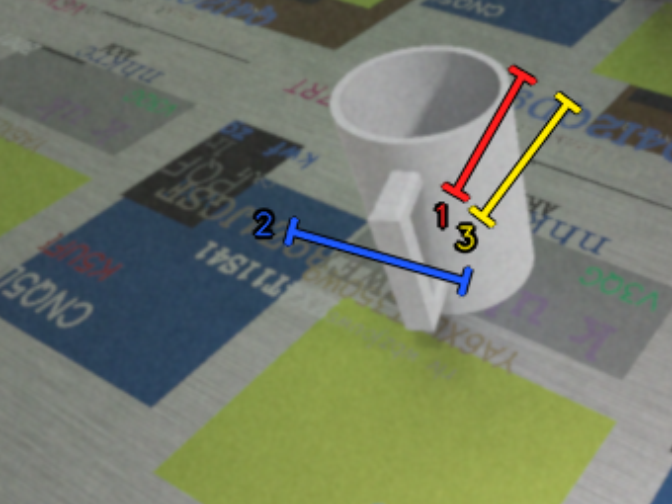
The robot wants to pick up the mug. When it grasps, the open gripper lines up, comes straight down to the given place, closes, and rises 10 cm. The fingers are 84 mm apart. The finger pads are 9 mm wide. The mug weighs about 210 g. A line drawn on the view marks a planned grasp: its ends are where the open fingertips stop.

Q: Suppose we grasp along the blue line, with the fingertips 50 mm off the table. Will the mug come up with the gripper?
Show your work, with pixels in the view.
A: Open fingertips: (291, 231) and (465, 281)
Way in: clear.
The fingers overlap it by 33 mm from their tips.
Width at the pads: 12 mm
Once gripped, the pads press on it head-on.
Weight: about 210 g
Center of mass: (442, 204), 49 mm horizontally from the middle of where it's gripped
The pads can hold that.
Answer: Yes
